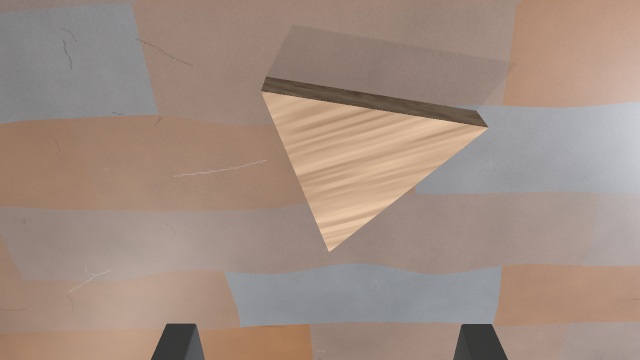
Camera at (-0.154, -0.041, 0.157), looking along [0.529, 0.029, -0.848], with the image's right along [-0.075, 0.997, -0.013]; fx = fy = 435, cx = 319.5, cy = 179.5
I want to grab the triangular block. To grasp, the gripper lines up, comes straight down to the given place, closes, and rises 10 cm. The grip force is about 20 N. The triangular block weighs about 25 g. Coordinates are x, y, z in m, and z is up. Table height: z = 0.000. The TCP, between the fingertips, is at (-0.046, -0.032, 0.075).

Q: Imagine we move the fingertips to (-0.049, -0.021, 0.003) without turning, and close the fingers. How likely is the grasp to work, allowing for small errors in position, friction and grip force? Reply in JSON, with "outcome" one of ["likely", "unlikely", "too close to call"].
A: {"outcome": "too close to call"}
